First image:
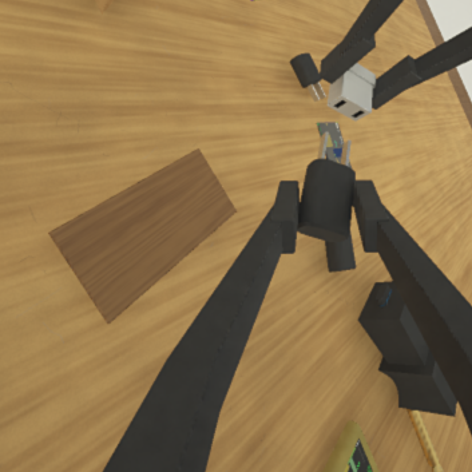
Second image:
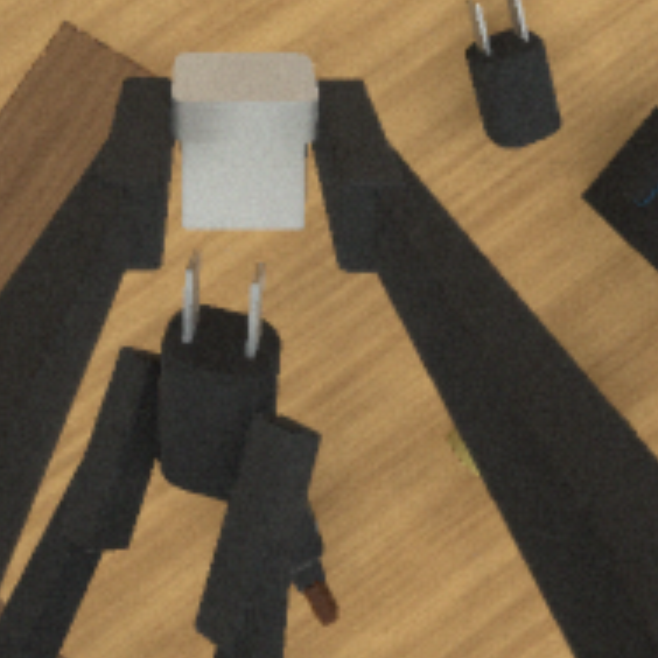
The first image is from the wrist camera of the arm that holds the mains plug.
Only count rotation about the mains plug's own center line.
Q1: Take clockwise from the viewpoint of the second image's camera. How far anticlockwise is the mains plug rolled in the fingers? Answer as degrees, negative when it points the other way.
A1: 23
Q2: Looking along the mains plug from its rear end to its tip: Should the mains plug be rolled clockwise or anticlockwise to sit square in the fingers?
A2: anticlockwise
